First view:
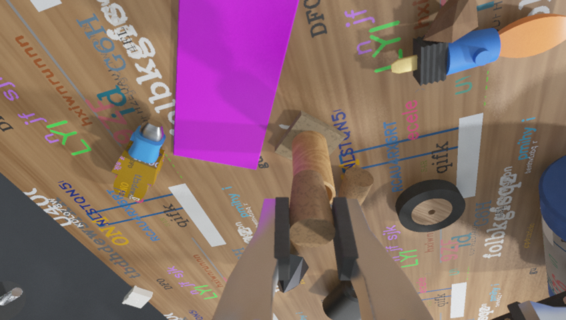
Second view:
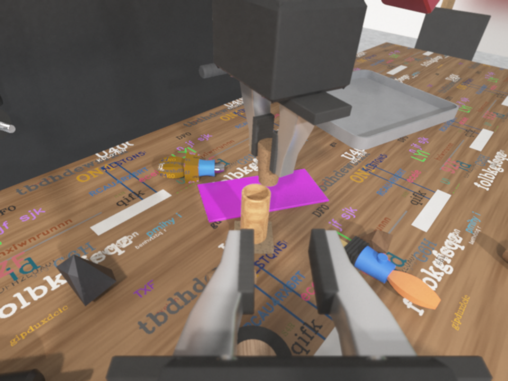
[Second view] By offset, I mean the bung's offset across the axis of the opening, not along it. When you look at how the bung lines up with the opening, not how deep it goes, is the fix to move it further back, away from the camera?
No

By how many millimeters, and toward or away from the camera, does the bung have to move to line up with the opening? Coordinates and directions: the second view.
10 mm toward the camera.

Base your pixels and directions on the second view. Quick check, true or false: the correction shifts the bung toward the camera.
True

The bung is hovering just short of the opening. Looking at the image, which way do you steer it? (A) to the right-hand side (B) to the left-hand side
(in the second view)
B

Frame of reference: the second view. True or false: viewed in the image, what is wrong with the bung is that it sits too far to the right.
True
